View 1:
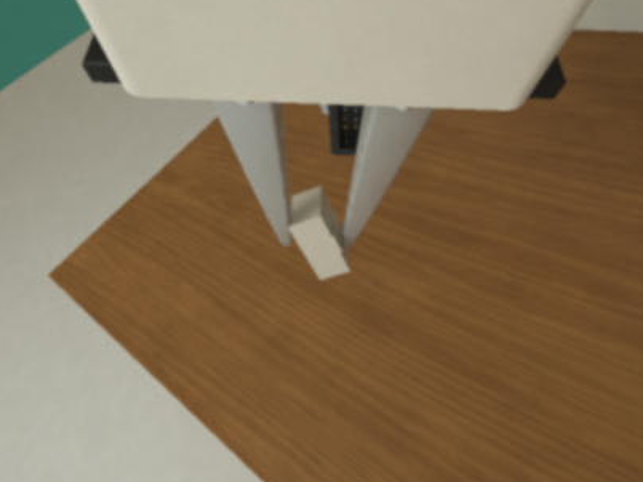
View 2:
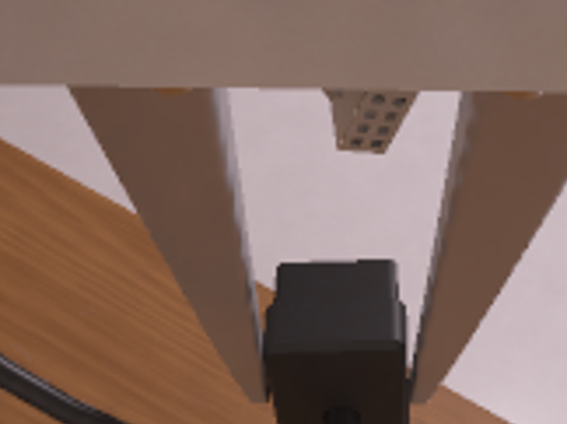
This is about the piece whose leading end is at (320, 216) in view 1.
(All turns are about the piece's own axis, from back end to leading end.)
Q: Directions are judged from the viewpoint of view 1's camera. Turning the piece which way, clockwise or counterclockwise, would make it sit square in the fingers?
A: clockwise
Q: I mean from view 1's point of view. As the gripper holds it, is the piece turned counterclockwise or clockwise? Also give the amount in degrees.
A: 25° counterclockwise
